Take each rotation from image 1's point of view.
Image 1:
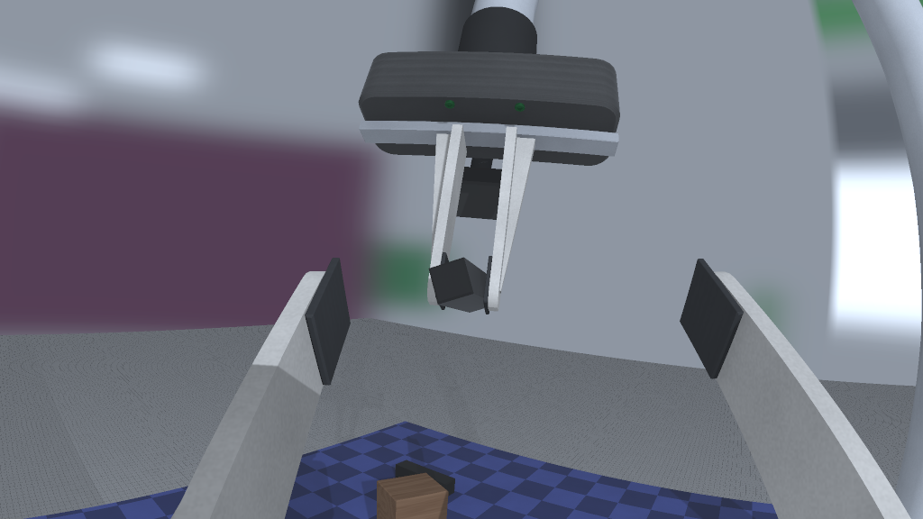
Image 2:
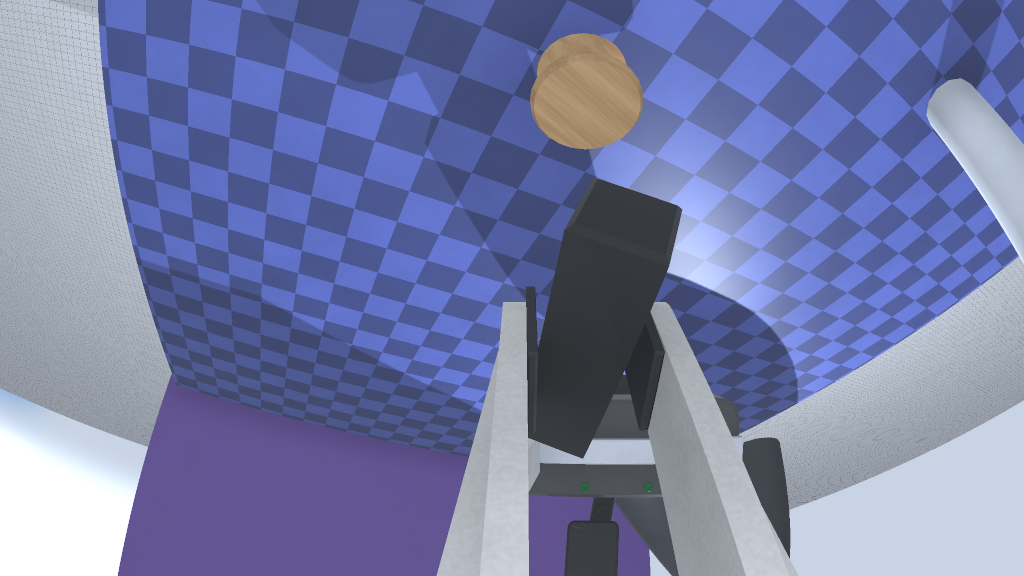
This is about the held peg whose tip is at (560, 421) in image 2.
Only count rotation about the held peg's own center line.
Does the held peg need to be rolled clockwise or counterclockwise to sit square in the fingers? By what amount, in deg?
Clockwise, 21.3 deg
